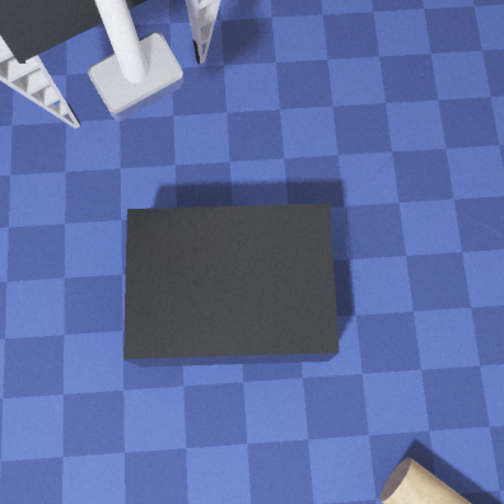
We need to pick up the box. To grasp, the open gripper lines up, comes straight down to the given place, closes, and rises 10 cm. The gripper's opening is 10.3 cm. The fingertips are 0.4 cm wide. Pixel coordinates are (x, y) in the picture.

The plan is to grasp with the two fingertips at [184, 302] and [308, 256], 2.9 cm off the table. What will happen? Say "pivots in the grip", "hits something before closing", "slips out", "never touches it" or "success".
hits something before closing
